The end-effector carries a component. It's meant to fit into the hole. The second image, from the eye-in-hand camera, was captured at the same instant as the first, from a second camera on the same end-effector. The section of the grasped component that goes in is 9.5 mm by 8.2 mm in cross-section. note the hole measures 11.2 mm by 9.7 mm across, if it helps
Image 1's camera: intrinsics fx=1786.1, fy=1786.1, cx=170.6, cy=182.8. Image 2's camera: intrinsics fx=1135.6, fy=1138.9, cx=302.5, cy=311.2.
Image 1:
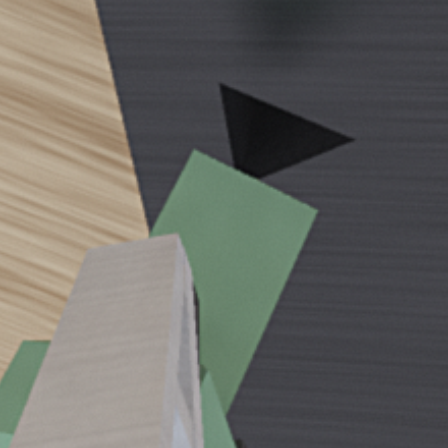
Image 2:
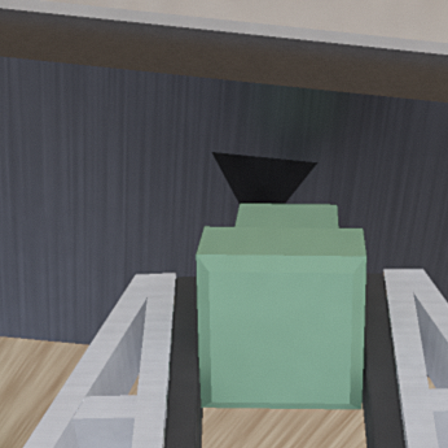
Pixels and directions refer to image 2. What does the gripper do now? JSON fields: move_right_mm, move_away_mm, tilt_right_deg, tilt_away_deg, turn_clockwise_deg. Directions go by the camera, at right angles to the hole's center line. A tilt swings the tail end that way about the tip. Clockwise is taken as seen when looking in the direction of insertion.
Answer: {"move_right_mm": -3.1, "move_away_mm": 0.0, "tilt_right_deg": 0, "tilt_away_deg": 11, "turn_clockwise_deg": 5}
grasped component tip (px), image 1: (245, 200)
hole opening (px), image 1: (270, 137)
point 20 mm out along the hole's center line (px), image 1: (226, 345)
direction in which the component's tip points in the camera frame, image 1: [0.37, -0.70, 0.61]
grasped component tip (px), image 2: (288, 230)
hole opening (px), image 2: (262, 185)
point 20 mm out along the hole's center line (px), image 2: (250, 283)
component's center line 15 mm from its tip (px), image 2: (284, 282)
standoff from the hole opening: 9.4 mm
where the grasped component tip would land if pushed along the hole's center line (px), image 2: (291, 188)
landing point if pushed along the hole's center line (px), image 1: (265, 107)
